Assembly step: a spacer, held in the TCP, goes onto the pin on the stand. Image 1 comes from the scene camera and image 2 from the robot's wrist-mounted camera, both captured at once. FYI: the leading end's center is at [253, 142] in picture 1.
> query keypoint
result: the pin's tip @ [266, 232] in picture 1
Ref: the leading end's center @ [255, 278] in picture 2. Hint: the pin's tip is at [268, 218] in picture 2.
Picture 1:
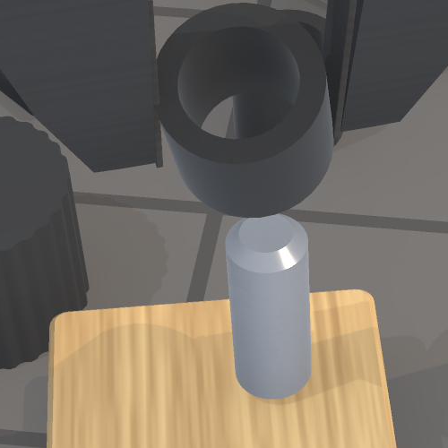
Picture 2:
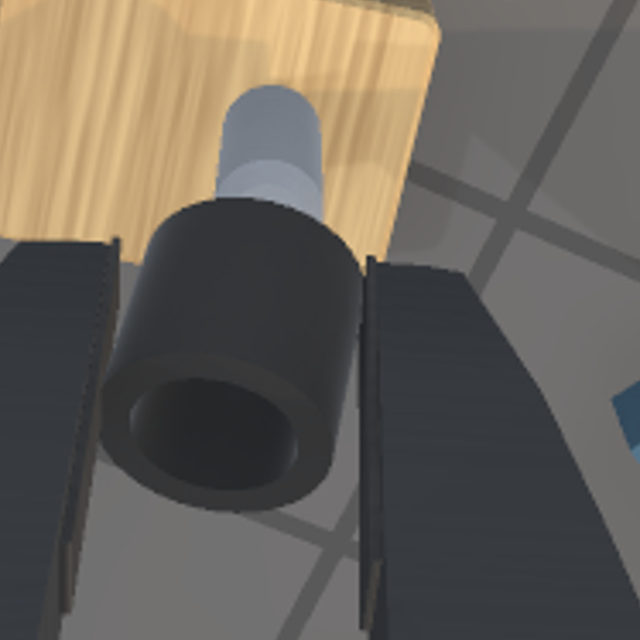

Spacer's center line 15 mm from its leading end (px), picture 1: [242, 97]
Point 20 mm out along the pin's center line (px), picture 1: [260, 127]
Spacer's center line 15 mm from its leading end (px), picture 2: [224, 395]
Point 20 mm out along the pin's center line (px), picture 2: [265, 292]
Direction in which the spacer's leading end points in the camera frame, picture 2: [0.12, -0.67, 0.73]
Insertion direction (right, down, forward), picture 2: [-0.06, -0.35, 0.94]
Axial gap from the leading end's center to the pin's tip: 1.7 cm
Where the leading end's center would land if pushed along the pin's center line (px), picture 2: [258, 216]
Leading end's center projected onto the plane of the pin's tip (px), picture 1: [259, 232]
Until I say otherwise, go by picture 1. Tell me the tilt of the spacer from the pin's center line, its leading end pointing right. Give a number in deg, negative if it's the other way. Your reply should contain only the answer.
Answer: 4.0
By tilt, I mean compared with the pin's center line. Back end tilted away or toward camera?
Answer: toward
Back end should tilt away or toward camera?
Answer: away
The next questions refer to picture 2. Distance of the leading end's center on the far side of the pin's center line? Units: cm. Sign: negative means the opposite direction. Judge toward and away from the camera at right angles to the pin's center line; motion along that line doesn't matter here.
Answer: 0.0
